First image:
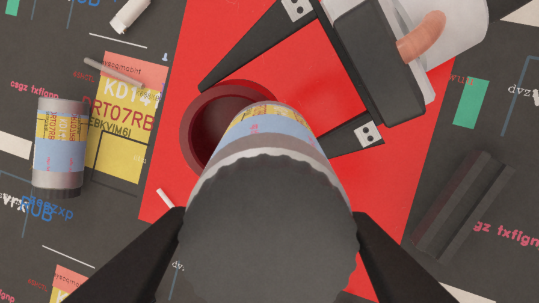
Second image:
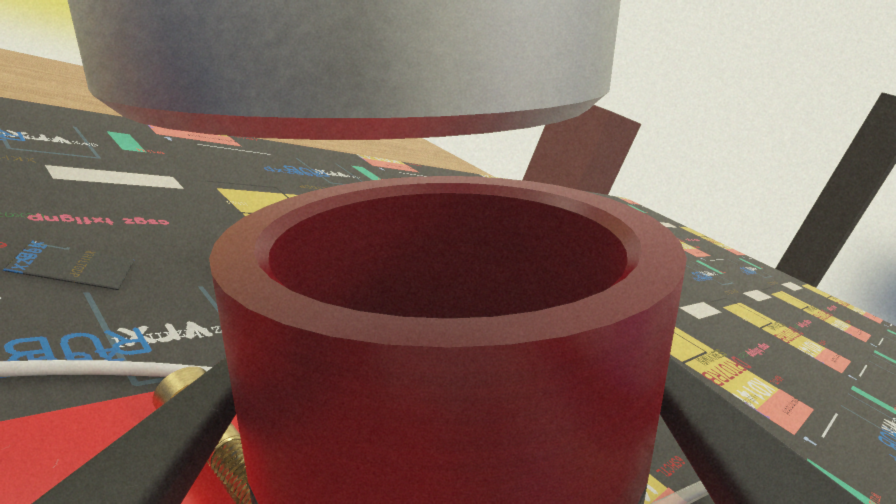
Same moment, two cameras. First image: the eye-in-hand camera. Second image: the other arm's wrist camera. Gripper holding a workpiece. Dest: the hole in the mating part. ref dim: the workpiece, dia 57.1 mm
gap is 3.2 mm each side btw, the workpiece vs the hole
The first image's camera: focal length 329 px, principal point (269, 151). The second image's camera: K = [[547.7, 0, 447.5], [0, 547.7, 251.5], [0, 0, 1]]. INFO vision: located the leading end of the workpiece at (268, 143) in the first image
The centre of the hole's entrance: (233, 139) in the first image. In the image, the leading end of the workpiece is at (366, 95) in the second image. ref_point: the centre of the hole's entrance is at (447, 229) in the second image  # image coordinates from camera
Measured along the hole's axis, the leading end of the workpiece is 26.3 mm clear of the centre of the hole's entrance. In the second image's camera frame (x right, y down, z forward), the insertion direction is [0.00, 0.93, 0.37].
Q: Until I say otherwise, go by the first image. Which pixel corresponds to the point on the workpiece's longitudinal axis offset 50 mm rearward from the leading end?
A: (268, 168)
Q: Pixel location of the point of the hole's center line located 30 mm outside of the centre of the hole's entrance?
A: (227, 152)
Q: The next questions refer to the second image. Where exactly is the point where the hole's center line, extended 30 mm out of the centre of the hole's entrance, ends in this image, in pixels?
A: (447, 55)
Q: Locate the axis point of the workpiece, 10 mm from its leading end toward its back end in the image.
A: (362, 6)
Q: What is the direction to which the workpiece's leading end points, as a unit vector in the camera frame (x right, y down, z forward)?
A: [-0.01, 0.92, 0.39]
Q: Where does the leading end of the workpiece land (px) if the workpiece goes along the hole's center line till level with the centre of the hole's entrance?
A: (376, 290)
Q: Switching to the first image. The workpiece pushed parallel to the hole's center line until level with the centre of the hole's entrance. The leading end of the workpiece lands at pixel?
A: (269, 133)
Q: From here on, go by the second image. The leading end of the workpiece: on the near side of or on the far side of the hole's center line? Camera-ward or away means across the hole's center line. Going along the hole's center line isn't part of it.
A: Near side
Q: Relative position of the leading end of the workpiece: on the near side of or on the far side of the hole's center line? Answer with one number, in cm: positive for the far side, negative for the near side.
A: -2.49
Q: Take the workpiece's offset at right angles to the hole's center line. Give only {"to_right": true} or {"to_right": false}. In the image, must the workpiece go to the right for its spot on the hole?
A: {"to_right": true}
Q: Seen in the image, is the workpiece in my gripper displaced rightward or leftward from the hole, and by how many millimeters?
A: Leftward, 11.5 mm
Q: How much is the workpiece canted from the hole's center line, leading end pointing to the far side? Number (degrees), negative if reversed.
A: +1
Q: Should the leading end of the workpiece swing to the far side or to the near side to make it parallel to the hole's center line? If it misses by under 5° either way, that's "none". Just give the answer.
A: none
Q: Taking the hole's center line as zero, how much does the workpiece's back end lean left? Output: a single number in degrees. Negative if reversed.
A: -1
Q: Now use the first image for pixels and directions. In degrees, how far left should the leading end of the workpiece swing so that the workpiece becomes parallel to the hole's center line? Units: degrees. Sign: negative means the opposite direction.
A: 0
